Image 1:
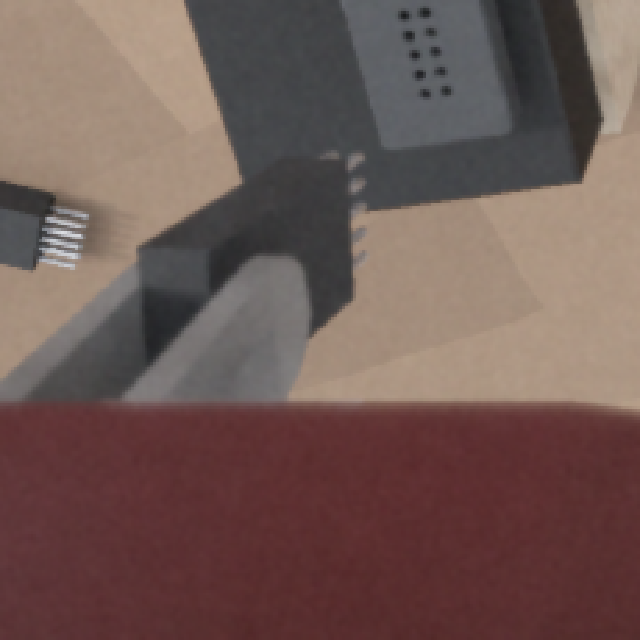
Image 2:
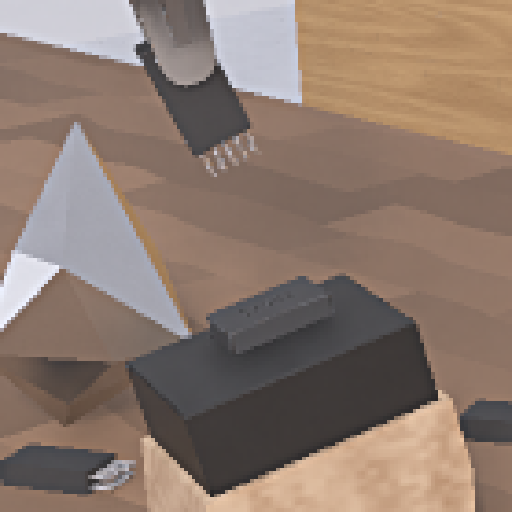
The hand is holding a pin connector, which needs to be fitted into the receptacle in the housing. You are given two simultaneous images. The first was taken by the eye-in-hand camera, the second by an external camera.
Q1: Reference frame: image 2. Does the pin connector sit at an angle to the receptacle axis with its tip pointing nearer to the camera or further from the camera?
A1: Further

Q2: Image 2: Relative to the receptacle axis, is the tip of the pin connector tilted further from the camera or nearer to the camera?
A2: Further

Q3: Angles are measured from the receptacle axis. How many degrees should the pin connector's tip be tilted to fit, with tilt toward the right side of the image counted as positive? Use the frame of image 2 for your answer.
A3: -10°

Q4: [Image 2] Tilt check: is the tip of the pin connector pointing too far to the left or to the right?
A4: right

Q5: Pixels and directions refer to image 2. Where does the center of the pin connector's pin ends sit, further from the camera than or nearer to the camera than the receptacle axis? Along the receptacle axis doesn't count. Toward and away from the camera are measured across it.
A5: Further

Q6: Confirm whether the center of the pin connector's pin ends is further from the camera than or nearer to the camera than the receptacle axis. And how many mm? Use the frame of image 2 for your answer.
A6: Further, 1 mm

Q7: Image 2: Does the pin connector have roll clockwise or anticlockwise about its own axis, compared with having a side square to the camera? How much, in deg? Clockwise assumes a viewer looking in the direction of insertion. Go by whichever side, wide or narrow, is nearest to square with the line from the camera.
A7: Hard to tell from this view: probably between 6° clockwise and 27° anticlockwise. A closer look or another angle would help.

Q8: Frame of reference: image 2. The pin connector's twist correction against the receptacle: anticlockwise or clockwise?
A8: The twist correction is anticlockwise.

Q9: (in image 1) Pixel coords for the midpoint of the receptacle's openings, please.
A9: [425, 54]

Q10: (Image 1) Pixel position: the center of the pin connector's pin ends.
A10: [349, 206]

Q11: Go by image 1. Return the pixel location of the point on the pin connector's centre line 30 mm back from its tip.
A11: [185, 328]

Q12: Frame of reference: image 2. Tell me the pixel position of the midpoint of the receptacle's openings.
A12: [266, 303]

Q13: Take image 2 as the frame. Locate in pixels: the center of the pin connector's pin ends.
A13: [234, 162]

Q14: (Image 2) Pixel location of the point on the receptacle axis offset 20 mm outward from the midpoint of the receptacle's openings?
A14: [238, 218]

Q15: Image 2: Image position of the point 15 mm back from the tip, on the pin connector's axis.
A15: [201, 101]

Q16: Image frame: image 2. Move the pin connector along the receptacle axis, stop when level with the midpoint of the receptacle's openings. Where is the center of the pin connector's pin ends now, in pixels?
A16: [279, 298]

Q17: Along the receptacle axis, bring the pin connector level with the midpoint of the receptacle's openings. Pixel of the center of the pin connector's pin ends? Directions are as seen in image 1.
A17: [433, 77]

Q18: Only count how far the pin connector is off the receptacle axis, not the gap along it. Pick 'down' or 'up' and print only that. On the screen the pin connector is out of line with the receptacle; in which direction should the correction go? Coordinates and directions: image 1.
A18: up

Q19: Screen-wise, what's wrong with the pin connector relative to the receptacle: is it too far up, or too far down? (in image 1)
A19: It's too far down on the screen.
